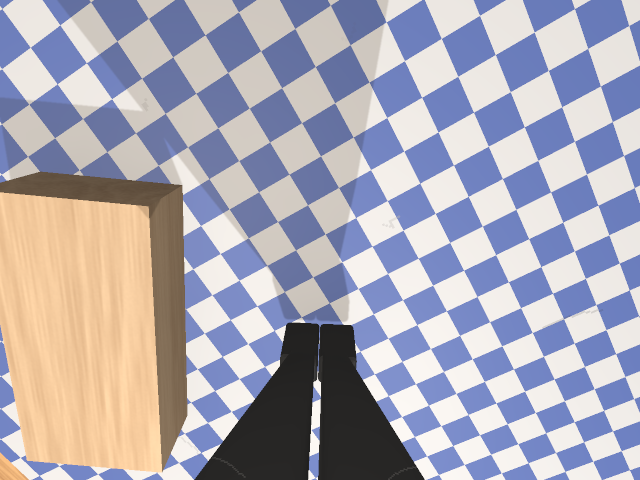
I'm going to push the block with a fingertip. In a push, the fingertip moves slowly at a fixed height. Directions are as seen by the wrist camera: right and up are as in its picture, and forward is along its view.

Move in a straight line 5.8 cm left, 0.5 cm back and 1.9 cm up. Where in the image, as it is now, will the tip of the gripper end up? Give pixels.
[105, 269]

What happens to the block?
It slides, and turns counterclockwise by about 35° (seen from above).

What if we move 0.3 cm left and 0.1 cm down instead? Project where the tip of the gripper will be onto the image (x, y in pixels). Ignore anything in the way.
[309, 337]
